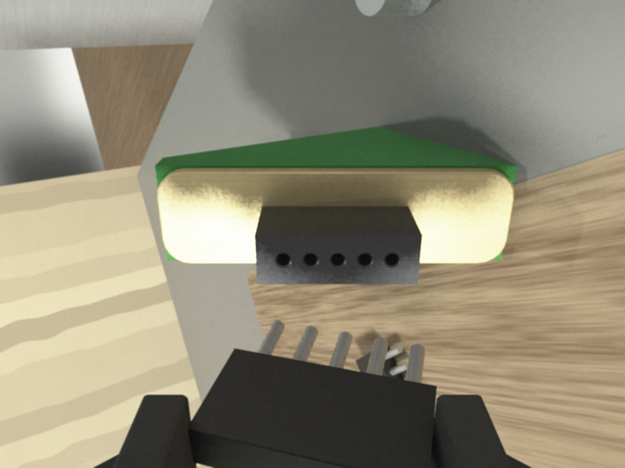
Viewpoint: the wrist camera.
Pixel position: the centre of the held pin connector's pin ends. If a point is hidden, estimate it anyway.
(345, 337)

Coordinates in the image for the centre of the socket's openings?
(337, 260)

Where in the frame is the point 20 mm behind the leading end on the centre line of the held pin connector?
(323, 404)

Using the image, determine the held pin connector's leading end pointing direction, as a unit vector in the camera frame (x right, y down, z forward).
[0.27, -0.48, 0.84]

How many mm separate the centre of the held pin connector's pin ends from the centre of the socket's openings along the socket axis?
38 mm

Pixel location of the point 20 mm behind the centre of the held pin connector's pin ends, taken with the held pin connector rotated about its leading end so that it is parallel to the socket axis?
(352, 399)

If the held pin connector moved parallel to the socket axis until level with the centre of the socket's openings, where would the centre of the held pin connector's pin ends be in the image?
(338, 260)

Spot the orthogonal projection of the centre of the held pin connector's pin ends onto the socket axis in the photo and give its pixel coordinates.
(345, 336)

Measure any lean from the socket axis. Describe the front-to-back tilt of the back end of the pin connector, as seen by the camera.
Leaning away from the camera

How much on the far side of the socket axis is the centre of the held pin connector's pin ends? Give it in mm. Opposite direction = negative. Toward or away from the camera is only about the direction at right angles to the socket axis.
0

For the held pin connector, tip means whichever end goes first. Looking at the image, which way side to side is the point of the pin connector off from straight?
Right

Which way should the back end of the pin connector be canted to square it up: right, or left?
It should be canted right.
